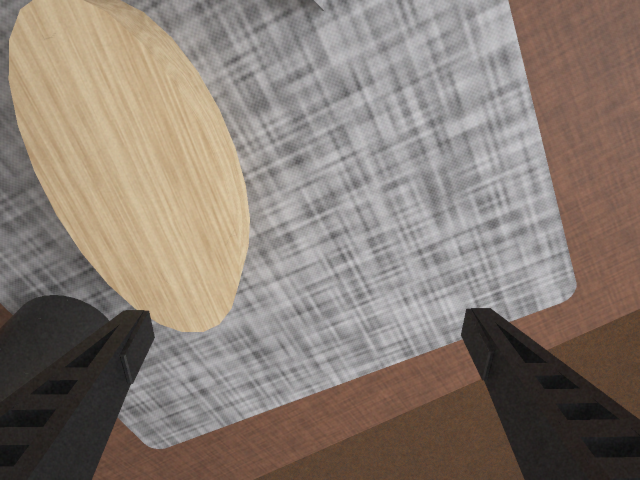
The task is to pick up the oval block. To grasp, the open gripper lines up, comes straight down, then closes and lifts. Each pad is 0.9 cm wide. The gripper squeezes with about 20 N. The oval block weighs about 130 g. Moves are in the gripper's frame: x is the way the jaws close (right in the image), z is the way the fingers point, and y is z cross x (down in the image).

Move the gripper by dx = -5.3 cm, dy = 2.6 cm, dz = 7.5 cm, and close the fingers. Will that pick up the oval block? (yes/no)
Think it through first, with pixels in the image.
Open fingertips: (93, 263) and (278, 262)
Their height above the table: 1.8 cm
Way in: clear.
The fingers overlap it by 1.6 cm from their tips.
Width at the pads: 5.4 cm
Once gripped, the pads press on it about 15° from head-on.
Weight: about 130 g
Center of mass: (152, 179), 3.8 cm horizontally from the middle of where it's gripped
The pads can hold that.
Answer: yes

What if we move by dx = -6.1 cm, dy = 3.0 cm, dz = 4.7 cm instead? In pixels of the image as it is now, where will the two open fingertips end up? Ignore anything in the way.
(44, 308) and (255, 307)

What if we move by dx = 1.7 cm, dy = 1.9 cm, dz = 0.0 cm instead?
(225, 378) and (510, 375)

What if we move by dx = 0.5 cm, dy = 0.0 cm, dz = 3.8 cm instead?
(204, 251) and (442, 250)

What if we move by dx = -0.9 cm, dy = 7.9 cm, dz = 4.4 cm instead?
(195, 404) and (380, 402)

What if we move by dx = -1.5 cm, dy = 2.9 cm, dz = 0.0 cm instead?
(116, 405) and (395, 402)

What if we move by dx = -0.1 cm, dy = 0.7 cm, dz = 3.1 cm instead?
(184, 280) and (427, 279)
